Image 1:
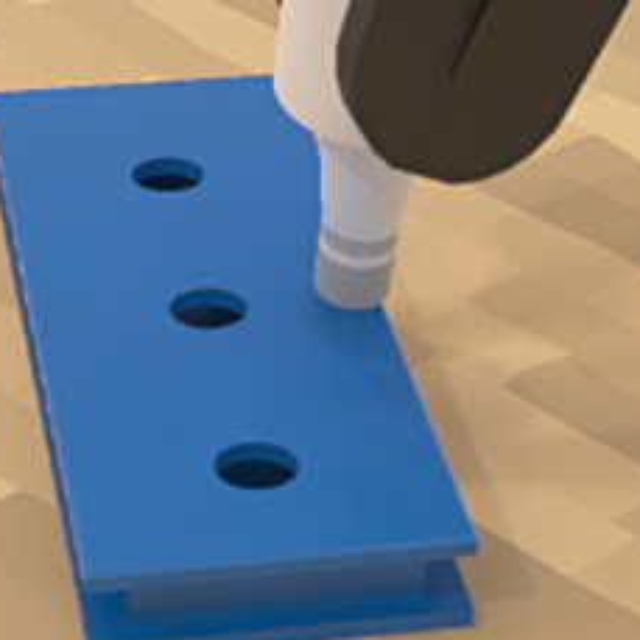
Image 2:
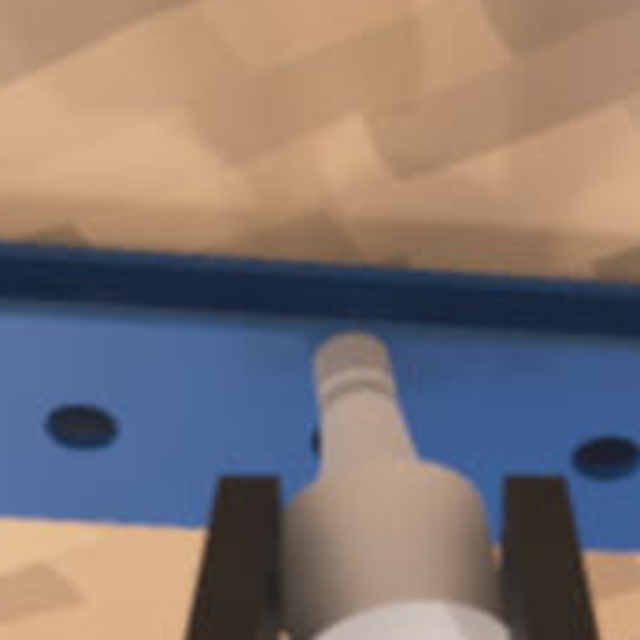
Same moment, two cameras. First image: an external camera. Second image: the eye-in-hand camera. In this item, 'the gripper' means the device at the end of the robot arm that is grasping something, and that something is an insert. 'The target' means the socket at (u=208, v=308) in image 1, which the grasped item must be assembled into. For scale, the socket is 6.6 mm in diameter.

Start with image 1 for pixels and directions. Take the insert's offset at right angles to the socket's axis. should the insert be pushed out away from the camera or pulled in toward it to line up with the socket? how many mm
pulled in toward the camera, 2.8 mm
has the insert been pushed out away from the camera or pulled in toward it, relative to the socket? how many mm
pushed out away from the camera, 2.8 mm
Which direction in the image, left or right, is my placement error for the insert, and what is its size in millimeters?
Right, 11.9 mm
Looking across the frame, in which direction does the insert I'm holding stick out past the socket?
To the right.
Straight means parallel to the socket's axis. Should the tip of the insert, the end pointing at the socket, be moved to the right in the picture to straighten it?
Yes
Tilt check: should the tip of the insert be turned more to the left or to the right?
right
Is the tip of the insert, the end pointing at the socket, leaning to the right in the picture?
No
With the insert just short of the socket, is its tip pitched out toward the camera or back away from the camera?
Back away from the camera
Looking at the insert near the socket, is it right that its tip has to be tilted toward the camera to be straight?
Yes
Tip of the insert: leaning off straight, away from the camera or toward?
Away
